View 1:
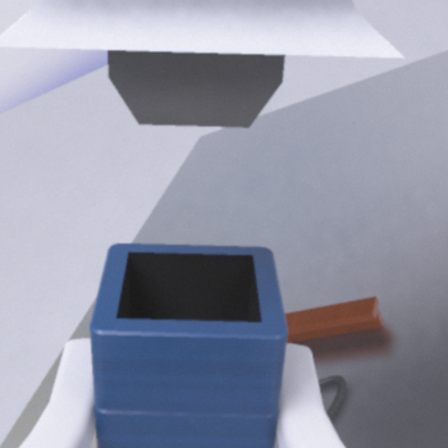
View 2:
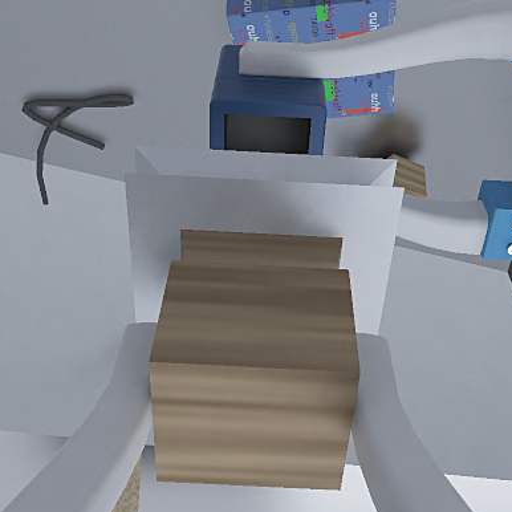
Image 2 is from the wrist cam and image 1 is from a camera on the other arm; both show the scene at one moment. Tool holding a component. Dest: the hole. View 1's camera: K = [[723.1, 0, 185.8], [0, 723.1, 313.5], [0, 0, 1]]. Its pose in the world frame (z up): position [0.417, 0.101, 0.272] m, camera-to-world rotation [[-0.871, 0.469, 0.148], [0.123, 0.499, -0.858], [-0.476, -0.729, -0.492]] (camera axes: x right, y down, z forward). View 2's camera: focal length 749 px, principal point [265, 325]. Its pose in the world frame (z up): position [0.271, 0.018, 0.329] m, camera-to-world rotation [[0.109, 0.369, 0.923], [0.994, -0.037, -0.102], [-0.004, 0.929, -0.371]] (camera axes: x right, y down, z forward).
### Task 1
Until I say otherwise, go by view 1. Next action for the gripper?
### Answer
It's lined up and straight, so guide it straight in.
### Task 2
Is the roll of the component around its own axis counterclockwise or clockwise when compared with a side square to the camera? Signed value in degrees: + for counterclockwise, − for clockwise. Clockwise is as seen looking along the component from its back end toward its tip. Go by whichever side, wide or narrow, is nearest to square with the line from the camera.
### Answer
0
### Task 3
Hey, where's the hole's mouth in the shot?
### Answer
[189, 284]
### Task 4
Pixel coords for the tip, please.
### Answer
[194, 110]
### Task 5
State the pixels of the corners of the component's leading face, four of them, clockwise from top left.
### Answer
[146, 94], [243, 97], [249, 127], [138, 124]
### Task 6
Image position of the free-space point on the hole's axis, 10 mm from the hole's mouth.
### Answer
[191, 227]
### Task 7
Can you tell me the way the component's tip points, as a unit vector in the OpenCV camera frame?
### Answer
[-0.02, 0.85, 0.53]
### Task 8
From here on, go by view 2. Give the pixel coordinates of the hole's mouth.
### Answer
[265, 156]
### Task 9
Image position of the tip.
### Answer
[263, 211]
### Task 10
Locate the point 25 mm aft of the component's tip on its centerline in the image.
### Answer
[259, 274]
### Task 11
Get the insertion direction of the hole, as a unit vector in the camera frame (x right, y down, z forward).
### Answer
[0.02, -0.62, 0.78]
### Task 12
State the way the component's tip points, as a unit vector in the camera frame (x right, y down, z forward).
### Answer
[0.02, -0.62, 0.78]
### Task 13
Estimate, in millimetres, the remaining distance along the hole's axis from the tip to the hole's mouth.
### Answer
28.0 mm
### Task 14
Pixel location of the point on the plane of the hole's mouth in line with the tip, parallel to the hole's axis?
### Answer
[265, 156]
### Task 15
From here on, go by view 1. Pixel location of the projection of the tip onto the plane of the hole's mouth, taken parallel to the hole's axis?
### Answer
[189, 284]
